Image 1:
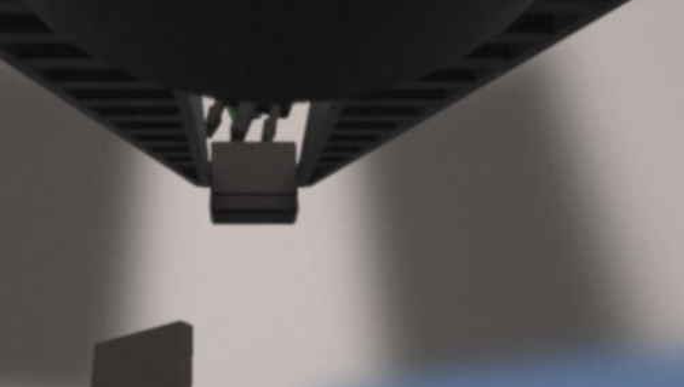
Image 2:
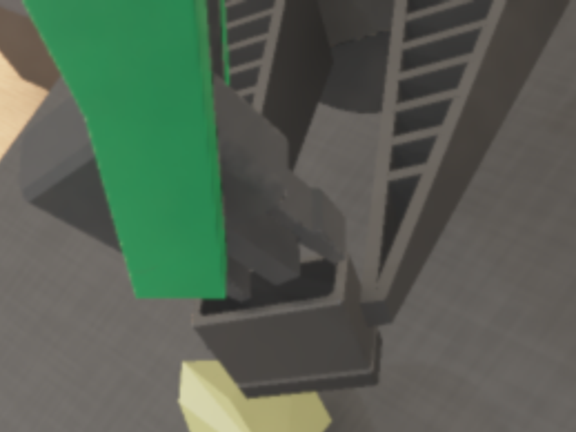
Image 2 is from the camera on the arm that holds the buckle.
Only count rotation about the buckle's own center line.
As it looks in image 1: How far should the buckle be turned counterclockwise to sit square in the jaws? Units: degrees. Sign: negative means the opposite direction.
-10.1
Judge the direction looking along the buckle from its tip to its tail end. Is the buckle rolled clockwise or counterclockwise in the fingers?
Counterclockwise
